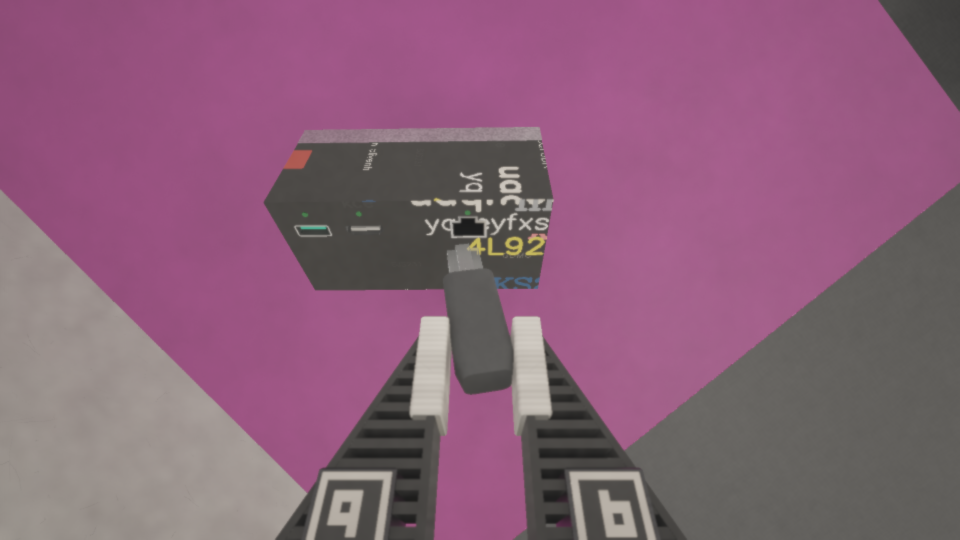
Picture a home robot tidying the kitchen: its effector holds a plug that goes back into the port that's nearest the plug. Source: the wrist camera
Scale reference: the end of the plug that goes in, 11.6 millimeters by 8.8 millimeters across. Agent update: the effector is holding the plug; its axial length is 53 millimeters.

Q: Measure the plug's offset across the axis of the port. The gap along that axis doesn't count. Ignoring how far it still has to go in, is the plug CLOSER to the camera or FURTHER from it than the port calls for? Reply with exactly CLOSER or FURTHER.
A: FURTHER

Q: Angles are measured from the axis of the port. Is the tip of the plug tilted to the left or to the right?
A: The tip is tilted to the left.

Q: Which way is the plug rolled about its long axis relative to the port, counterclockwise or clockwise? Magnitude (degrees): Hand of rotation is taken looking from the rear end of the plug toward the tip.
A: Clockwise, 1°

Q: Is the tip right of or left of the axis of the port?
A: Left

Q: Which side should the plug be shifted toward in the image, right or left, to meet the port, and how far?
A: Right, 1.9 mm

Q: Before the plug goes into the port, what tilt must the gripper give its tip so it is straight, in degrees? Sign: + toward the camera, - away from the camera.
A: +7°

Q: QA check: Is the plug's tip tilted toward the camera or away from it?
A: The tip is tilted 7° away from the camera.

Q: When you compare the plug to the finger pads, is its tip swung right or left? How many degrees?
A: Left, 9°

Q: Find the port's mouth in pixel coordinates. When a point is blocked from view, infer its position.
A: [468, 229]

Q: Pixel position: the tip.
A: [462, 255]

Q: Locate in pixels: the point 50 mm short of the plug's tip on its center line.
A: [485, 371]

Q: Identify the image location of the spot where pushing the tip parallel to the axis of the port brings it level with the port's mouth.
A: [463, 234]

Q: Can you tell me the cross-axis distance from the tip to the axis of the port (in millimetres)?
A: 3.3 mm
